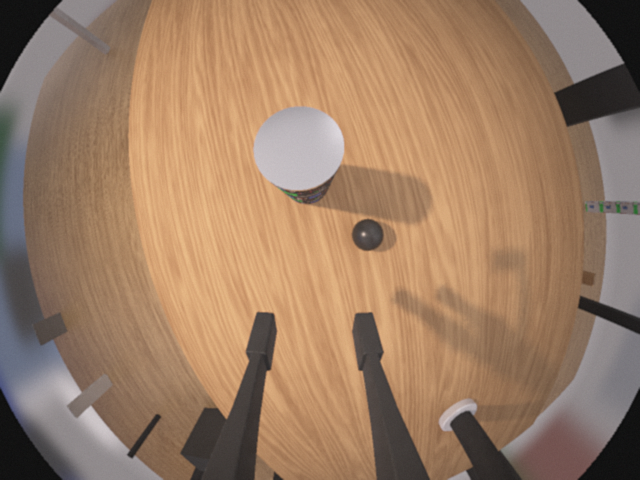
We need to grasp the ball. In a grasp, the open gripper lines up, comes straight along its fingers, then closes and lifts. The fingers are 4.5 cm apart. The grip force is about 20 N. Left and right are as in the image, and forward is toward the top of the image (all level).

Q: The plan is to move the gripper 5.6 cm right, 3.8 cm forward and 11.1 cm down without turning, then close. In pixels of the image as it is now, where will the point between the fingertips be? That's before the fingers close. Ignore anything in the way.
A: [367, 238]

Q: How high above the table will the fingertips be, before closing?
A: 3.1 cm

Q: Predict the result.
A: It slips out of the fingers as they lift.
